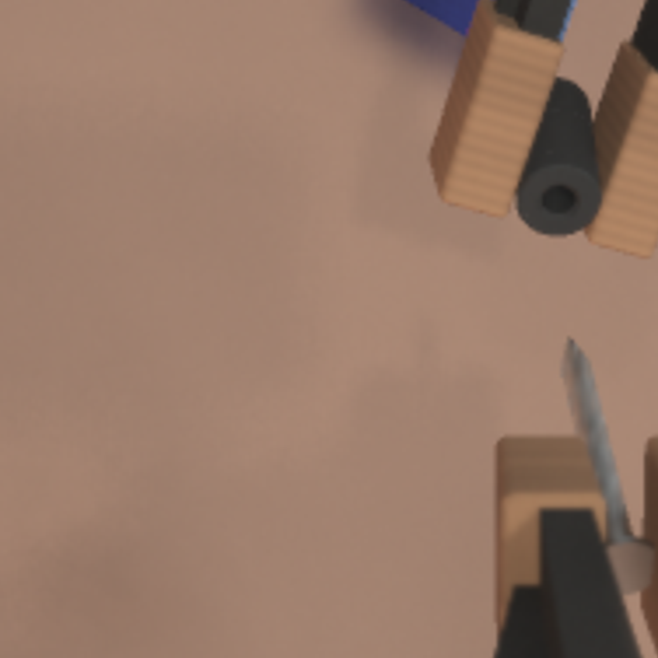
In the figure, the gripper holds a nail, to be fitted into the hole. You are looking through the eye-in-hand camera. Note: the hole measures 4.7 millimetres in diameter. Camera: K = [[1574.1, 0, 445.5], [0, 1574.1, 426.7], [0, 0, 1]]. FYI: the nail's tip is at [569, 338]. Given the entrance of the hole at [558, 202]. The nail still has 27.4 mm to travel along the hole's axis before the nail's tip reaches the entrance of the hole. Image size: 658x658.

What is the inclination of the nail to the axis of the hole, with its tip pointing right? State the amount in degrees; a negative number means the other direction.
-5
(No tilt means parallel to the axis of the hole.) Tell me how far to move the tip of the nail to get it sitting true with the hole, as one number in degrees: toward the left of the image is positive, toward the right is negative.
-5°
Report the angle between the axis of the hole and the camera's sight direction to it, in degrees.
34°
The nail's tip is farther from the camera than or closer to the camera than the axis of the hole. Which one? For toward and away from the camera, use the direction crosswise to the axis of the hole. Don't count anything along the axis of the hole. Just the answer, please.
Farther
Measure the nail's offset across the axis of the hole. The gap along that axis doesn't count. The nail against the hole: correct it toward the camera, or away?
toward the camera
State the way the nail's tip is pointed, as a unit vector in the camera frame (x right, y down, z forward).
[-0.09, -0.66, 0.74]
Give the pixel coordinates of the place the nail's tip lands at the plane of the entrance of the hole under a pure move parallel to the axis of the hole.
[558, 213]
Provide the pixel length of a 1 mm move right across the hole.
7.3
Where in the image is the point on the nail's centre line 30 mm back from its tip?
[609, 506]
